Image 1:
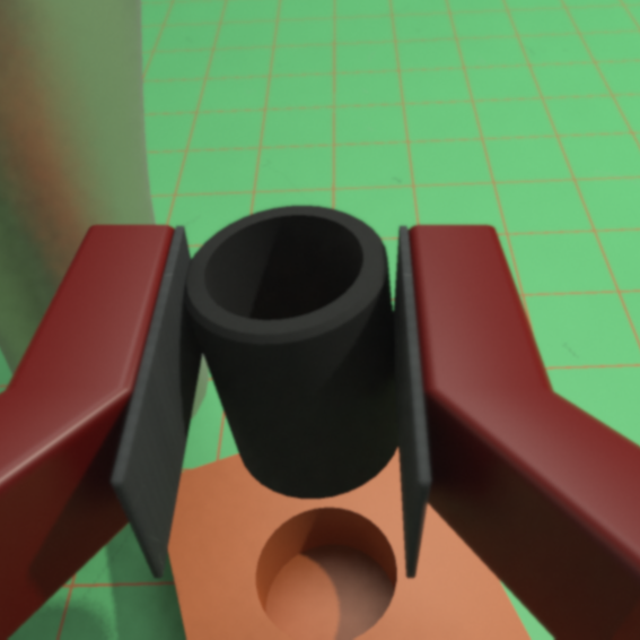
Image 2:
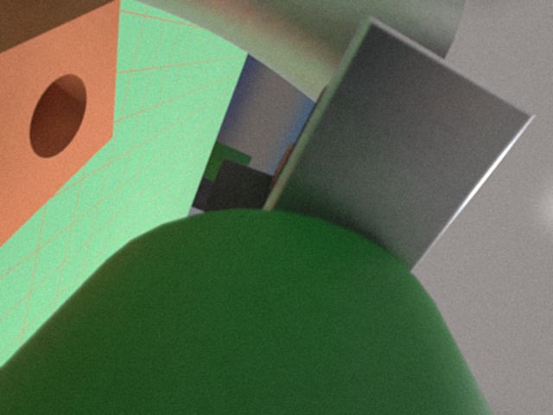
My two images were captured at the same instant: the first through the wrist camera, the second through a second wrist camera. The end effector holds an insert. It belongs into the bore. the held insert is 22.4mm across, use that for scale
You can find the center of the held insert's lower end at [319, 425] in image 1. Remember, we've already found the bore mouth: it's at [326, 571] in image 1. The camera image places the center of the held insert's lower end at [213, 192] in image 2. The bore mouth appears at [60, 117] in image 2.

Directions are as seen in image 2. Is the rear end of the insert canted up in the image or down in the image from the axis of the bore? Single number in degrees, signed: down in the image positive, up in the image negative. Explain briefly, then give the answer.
Leading end at [213, 192]
10 mm back along its center line: [244, 203]
If it were straight, that would be at [243, 205]
The difference has a component of 2.4 px up in the image
At about 3.2 px/mm, that's 2.4 / 3.2 = 0.7 mm
Its rear end leans asin(0.7 / 10) = 4° that way, so its leading end points down in the image
Answer: -4
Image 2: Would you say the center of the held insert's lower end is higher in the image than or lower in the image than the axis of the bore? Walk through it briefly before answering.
Leading end at [213, 192], bore at [60, 117]
Gap along the axis ≈ 48.9 mm
Pushed straight in, it lands at [54, 125]
Its miss has a component of 10.0 px down in the image
Scale that way ≈ 3.44 px/mm
Offset = 10.0 / 3.44 = 2.9 mm
Answer: Lower
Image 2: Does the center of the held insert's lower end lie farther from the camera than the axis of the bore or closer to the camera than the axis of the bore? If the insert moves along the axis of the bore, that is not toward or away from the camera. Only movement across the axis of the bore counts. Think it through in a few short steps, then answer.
Image 2: leading end at [213, 192], bore at [60, 117]
Image 1: leading end at [319, 425], bore at [326, 571]
Let g be the gap along the axis, d the offset away from image 2's camera, and s the offset downward in image 2
s ≈ 2.9 mm
In image 2 it looks 43.1 mm out along the axis: 0.89 g + 0.45 d - 0.01 s = 43.1
In image 1 it looks 18.3 mm out along the axis: 0.42 g + 0.76 d - 0.49 s = 18.3
Solving: g = 49.0 mm, d = -1.2 mm
Answer: Closer
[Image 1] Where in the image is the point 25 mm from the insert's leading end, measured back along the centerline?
[288, 287]
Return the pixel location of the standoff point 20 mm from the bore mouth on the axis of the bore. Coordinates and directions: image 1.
[319, 516]
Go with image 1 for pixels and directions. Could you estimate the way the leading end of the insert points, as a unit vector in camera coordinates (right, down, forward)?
[0.11, 0.73, 0.68]
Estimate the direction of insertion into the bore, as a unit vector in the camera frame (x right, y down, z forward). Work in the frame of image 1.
[0.04, 0.71, 0.70]
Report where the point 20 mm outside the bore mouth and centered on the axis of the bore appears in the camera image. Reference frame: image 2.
[127, 145]
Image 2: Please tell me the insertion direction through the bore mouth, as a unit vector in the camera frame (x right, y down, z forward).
[-0.91, -0.39, -0.14]
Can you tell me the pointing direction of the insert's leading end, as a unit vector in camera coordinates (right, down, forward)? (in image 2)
[-0.94, -0.32, -0.14]
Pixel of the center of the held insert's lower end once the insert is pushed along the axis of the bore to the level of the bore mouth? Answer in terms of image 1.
[337, 584]
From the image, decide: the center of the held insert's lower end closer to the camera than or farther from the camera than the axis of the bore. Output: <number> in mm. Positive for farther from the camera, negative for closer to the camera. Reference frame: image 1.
-2.7
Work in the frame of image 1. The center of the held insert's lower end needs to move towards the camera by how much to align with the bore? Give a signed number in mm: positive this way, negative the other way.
-2.7
